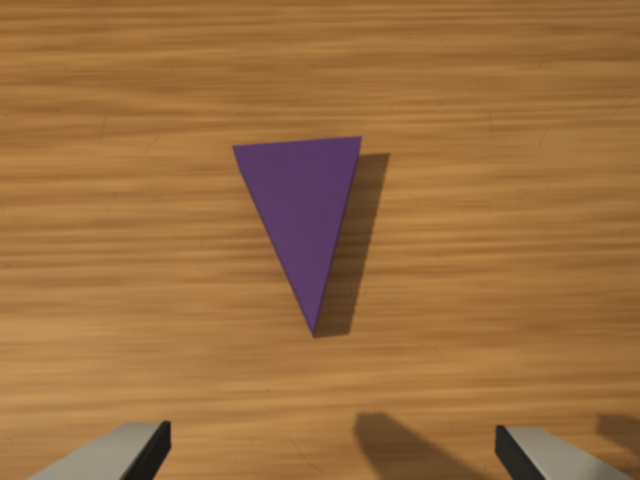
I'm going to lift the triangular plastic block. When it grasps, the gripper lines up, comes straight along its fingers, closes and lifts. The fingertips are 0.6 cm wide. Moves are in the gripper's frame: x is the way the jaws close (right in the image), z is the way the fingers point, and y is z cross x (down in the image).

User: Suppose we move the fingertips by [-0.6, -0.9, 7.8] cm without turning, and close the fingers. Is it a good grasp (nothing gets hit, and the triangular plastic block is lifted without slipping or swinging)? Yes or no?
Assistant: Yes
